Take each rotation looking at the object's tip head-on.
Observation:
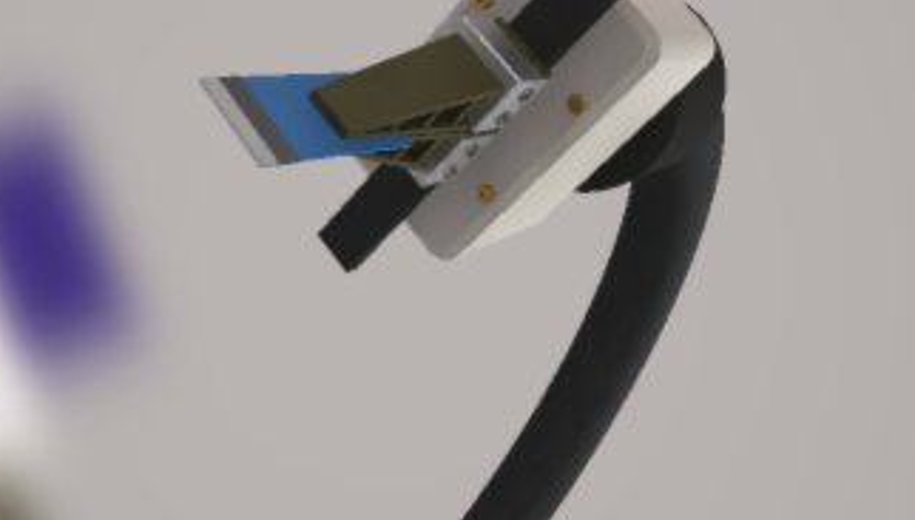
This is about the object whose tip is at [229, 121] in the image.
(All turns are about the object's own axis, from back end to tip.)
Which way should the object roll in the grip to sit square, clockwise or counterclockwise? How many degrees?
0 degrees
